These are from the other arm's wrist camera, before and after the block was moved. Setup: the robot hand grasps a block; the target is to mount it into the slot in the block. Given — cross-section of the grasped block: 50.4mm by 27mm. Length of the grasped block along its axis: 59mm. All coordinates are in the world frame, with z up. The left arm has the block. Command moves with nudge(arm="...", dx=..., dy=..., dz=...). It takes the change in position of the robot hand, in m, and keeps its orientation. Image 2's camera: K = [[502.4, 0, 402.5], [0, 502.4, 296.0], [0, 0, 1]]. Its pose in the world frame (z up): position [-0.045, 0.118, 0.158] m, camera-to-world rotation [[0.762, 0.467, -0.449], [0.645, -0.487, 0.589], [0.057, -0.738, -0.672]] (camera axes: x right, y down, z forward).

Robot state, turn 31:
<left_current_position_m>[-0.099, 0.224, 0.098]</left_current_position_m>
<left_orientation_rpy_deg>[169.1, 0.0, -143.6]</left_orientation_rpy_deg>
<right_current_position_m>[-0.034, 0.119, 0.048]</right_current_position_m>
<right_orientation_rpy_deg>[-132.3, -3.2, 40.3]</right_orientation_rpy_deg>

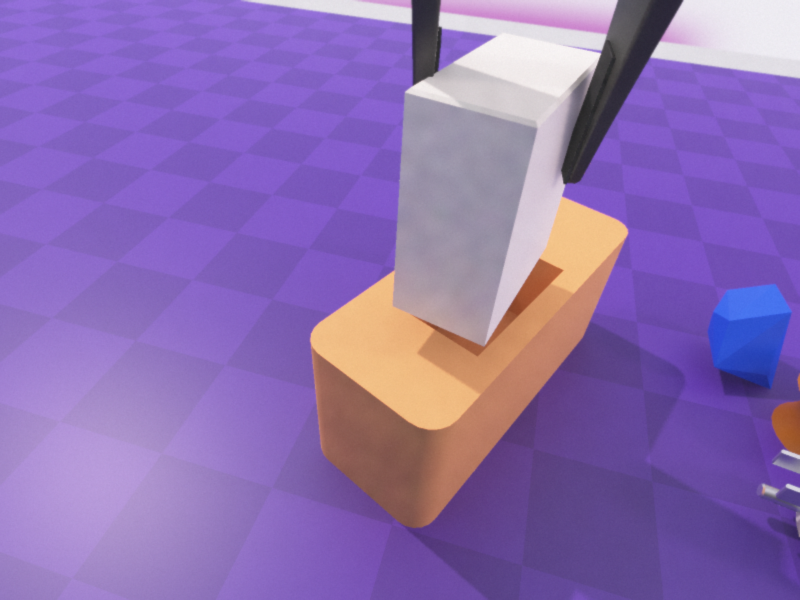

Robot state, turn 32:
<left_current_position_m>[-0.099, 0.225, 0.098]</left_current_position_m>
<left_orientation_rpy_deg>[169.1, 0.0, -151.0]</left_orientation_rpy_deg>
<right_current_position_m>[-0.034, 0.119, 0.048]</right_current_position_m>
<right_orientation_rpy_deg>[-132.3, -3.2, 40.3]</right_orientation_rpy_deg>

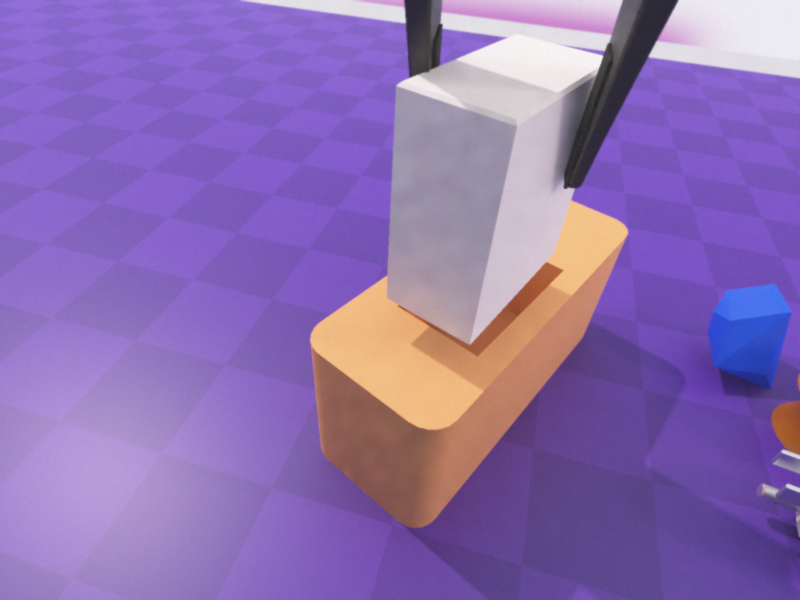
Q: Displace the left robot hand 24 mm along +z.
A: nudge(arm="left", dx=0.000, dy=0.000, dz=0.024)

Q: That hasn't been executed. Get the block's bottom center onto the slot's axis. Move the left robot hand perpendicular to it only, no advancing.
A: nudge(arm="left", dx=-0.001, dy=0.010, dz=0.000)
